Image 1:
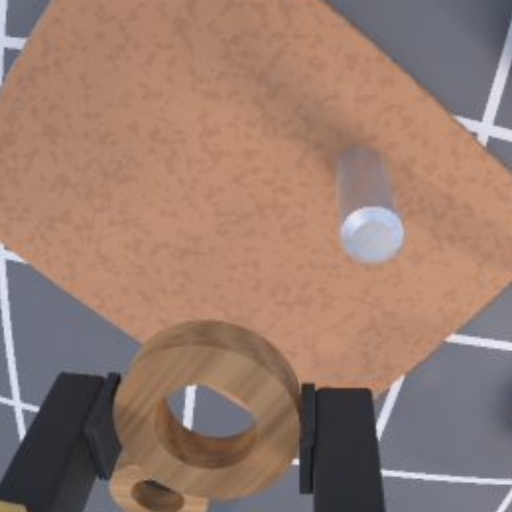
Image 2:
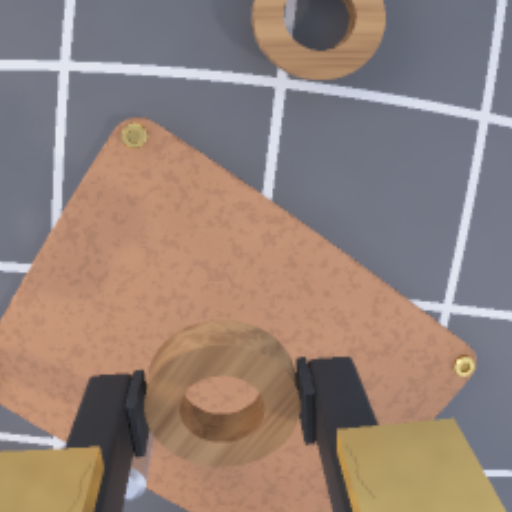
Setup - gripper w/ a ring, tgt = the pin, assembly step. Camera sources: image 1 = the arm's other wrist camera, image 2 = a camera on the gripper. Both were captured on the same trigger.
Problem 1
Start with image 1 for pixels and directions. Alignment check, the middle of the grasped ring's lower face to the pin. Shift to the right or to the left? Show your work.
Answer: Leading end at (213, 398), pin at (372, 240)
Gap along the axis ≈ 5.7 mm
Pushed straight on, it lands at (217, 378)
Its miss has a component of 145.7 px to the left
Scale that way ≈ 5.72 px/mm
Offset = 145.7 / 5.72 = 25.5 mm
=> Right
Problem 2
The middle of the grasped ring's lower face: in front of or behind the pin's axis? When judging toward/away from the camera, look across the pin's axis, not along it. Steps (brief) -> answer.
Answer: Image 1: leading end at (213, 398), pin at (372, 240)
Image 2: leading end at (221, 382), pin at (124, 487)
Let g be the gap along the axis, d the offset away from image 1's camera, and s the offset to the right in image 1
s ≈ -25.5 mm
In image 1 it looks 23.3 mm out along the axis: 0.47 g + 0.85 d + 0.25 s = 23.3
In image 2 it looks -26.8 mm out along the axis: 0.6 g - 0.77 d + 0.22 s = -26.8
Solving: g = 5.5 mm, d = 31.8 mm
=> Behind
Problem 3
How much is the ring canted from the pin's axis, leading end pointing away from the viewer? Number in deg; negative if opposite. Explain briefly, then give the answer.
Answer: If it were straight, the ring would be seen about 44° from end-on
It's seen about 34° from end-on
Its tail end leans 44 - 34 = 10° toward the viewer, so its leading end points away from the viewer
=> 10
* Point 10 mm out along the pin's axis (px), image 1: (378, 271)
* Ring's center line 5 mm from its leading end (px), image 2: (222, 396)
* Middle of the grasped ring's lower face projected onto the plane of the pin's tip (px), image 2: (222, 371)
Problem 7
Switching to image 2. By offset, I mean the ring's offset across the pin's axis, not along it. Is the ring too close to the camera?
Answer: Yes.
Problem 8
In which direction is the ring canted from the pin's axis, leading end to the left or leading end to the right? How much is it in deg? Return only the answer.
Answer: Left, 2°
